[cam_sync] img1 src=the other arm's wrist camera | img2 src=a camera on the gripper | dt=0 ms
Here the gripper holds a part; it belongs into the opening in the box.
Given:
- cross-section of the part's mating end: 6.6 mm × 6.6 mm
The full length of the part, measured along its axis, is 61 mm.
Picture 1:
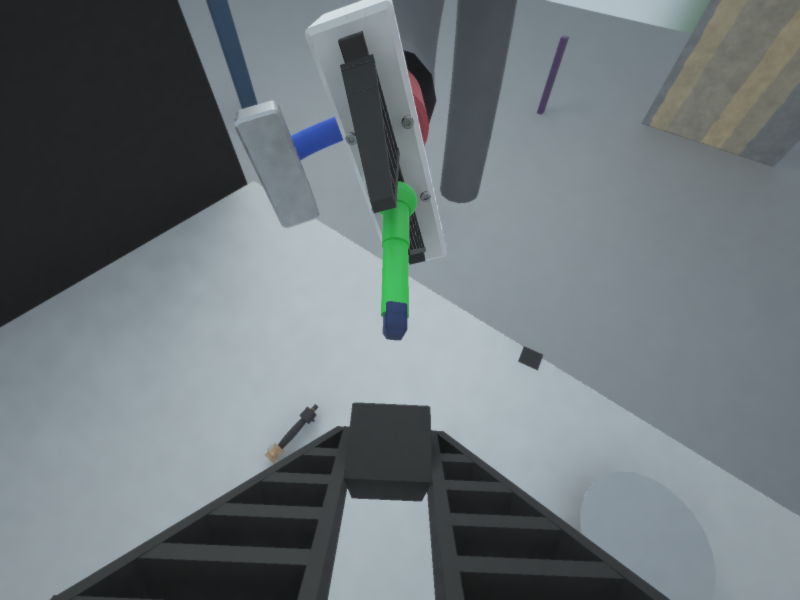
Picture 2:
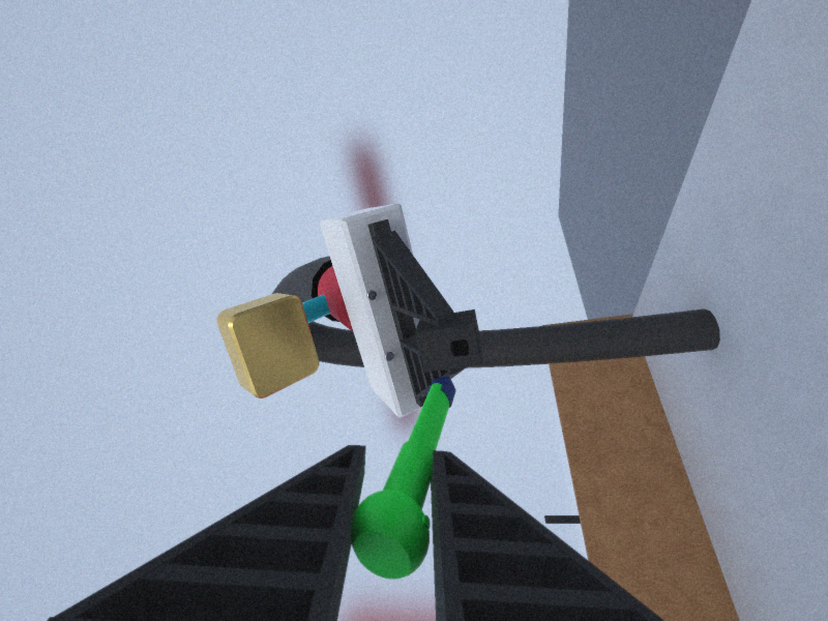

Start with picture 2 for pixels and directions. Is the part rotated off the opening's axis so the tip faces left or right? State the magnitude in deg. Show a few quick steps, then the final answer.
Tip at x=444, y=383
50 mm back along its center line: x=400, y=505
If it were straight, that would be at x=425, y=512
The difference has a component of 26.6 px left
At about 4.84 px/mm, that's 26.6 / 4.84 = 5.5 mm
Its tail end leans asin(5.5 / 50) = 6° that way, so its tip points right
So: 6° right

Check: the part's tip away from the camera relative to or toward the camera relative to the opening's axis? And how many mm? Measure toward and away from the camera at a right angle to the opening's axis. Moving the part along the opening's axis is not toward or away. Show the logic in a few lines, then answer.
Picture 2: tip at x=444, y=383, opening at x=459, y=348
Picture 1: tip at x=394, y=336, opening at x=391, y=426
Let g be the gap along the axis, d the offset away from picture 2's camera, and s the offset to the right in picture 2
s ≈ -3.7 mm
In picture 2 it looks 12.1 mm out along the axis: 0.45 g + 0.89 d + 0.03 s = 12.1
In picture 1 it looks 25.2 mm out along the axis: 0.95 g + 0.09 d - 0.3 s = 25.2
Solving: g = 25.3 mm, d = 0.9 mm
So: 0.9 mm away

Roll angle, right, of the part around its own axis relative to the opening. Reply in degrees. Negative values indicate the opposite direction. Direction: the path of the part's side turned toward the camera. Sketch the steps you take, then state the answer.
Across its tip, its midline runs from x=438, y=385 to x=451, y=381
Matched to the opening, that would run from x=437, y=384 to x=452, y=383
So it's rolled about 13° left
So: -13

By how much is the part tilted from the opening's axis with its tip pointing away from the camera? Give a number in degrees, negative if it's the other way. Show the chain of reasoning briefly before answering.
If it were straight, the part would be seen about 32° from end-on
It's seen about 32° from end-on
Its tail end leans 32 - 32 = 0°
So: 0

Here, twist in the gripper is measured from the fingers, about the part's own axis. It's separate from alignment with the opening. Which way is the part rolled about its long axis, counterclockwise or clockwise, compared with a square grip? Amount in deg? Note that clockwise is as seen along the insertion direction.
30° counterclockwise

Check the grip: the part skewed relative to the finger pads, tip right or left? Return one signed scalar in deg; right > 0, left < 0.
+14
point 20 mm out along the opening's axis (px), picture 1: x=394, y=358
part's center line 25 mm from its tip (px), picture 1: x=395, y=268
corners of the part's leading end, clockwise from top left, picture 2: x=435, y=379, x=448, y=375, x=454, y=387, x=441, y=391
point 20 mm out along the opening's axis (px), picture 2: x=457, y=374
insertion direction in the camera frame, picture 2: [0.15, -0.35, 0.92]
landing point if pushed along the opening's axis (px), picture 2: x=450, y=349
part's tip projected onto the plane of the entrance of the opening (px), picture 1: x=390, y=421

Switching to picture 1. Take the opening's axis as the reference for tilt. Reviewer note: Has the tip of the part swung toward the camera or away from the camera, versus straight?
The tip has swung 6° away from the camera.

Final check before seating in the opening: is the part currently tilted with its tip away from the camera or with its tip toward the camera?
It is tilted with its tip 6° away from the camera.
